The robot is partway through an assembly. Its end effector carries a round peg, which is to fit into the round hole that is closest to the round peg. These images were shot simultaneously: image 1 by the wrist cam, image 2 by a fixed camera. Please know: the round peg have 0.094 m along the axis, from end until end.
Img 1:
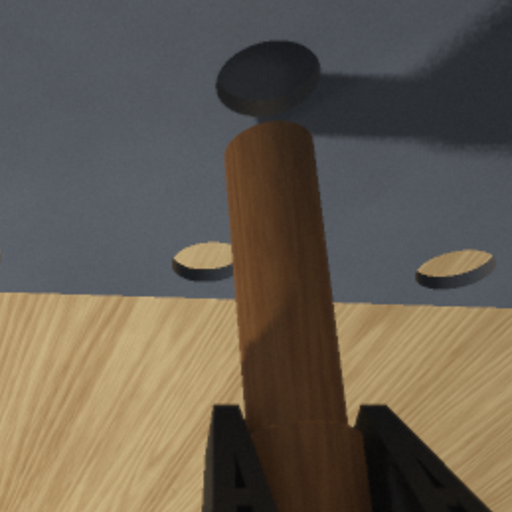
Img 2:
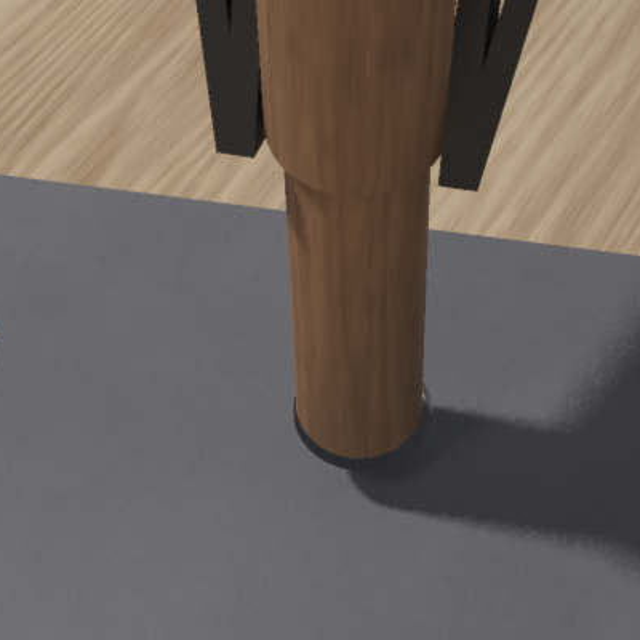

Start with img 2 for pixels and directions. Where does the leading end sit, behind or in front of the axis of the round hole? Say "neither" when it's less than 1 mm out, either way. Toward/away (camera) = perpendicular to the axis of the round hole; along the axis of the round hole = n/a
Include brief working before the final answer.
Img 2: leading end at [358, 403], round hole at [362, 409]
Img 1: leading end at [268, 151], round hole at [267, 80]
Let g be the gap along the axis, d the offset away from img 2's camera, and s the offset to the right in img 2
s ≈ -0.4 mm
In img 2 it looks 0.8 mm out along the axis: 0.51 g + 0.86 d = 0.8
In img 1 it looks 11.8 mm out along the axis: 0.74 g - 0.67 d + 0.01 s = 11.8
Solving: g = 10.9 mm, d = -5.5 mm
=> in front
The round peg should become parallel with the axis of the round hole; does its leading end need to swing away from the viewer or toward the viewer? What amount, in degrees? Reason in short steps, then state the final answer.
If it were straight, the round peg would be seen about 31° from end-on
It's seen about 31° from end-on
Its back end leans 31 - 31 = 0°
=> 0°
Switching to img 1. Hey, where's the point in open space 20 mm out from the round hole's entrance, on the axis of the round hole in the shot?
[272, 174]
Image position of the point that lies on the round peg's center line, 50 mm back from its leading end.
[294, 406]
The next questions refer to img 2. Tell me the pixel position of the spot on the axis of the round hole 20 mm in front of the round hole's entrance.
[355, 326]
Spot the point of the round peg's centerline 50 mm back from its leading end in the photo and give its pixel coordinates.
[356, 161]
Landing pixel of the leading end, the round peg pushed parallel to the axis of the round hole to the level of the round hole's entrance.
[362, 446]
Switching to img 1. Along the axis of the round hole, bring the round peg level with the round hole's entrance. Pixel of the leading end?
[266, 102]
